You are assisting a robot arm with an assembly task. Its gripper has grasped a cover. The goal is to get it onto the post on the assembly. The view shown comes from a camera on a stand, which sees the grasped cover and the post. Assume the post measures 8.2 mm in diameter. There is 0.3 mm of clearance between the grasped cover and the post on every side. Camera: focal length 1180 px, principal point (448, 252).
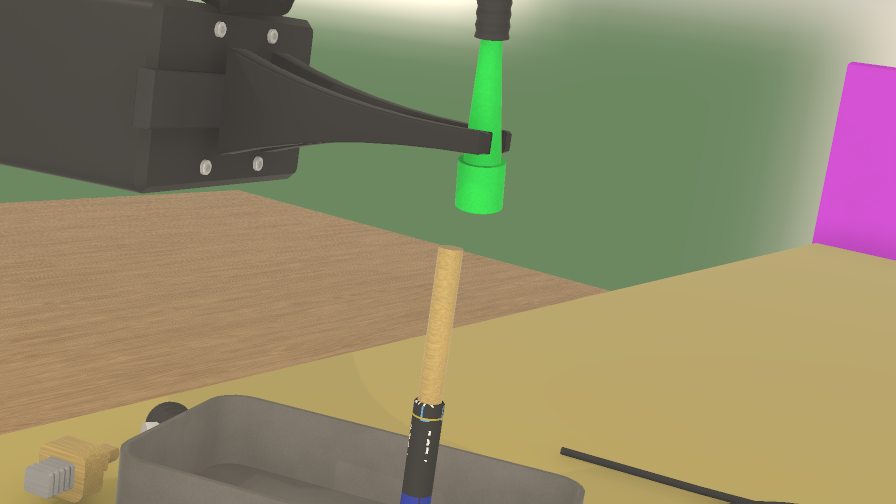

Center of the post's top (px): (451, 247)
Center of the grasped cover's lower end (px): (478, 206)
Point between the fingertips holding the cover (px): (497, 143)
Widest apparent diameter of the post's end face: 25 px
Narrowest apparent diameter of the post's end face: 5 px
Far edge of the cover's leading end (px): (479, 198)
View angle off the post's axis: 79°
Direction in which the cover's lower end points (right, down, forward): [-0.06, 0.93, 0.37]
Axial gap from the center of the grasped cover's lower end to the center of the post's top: 15.8 mm
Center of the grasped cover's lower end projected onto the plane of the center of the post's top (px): (471, 254)
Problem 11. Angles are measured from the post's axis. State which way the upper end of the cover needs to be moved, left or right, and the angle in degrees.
Right, 4 degrees
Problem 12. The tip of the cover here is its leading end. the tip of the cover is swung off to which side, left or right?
right
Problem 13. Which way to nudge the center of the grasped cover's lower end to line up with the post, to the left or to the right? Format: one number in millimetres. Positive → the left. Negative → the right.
6.9
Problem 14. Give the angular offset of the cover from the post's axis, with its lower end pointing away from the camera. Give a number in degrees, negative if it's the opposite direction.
11
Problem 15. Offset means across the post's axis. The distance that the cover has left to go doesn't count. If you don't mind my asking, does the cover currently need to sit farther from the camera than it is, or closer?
farther
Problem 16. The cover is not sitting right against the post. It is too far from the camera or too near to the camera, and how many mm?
Too near to the camera, by 6.3 mm.
